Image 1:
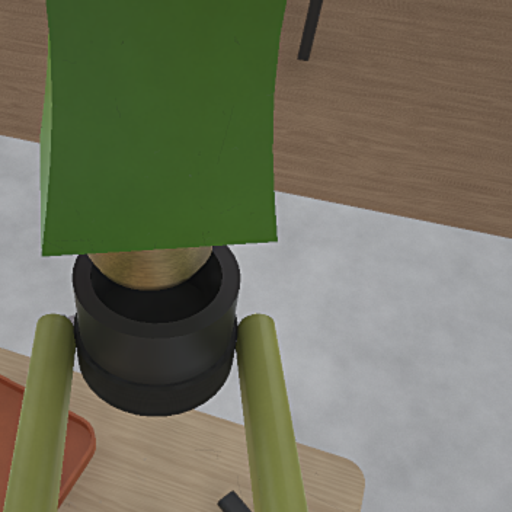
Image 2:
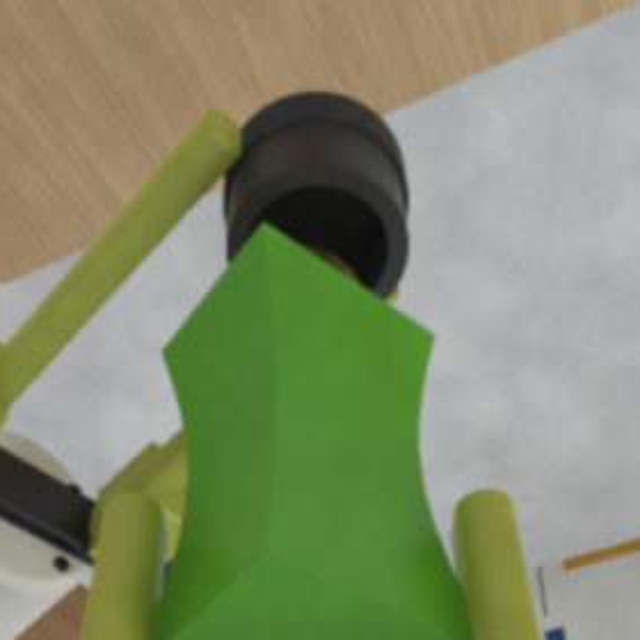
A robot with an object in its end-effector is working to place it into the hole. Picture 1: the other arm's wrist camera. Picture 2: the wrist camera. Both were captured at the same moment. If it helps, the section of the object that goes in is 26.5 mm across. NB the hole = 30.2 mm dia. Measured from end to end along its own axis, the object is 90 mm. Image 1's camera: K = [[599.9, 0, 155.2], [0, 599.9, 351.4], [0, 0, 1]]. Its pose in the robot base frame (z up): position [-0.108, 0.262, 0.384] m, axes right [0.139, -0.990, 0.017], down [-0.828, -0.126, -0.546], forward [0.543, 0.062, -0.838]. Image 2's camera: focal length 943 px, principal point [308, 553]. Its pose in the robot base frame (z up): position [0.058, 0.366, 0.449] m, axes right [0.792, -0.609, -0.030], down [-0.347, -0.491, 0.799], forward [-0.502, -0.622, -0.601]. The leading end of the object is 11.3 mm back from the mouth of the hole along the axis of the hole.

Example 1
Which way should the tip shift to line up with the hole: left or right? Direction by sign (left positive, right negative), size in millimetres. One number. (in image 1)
-1.8

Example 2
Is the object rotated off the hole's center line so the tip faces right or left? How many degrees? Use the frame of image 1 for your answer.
1° left

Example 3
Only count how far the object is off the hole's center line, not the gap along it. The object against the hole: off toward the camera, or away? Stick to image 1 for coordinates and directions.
toward the camera

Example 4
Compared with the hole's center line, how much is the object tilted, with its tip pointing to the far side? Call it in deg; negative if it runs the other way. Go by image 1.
0
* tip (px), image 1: [148, 250]
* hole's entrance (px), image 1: [156, 272]
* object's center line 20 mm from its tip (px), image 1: [150, 169]
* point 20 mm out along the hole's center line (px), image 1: [157, 202]
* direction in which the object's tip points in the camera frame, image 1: [-0.03, 0.61, 0.79]
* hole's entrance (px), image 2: [317, 253]
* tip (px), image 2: [295, 293]
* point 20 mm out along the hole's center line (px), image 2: [319, 309]
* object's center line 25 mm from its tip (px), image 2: [299, 372]
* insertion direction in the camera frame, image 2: [-0.01, -0.76, 0.65]
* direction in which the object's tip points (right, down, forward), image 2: [-0.04, -0.77, 0.64]
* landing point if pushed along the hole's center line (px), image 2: [295, 262]
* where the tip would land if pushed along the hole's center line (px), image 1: [148, 288]
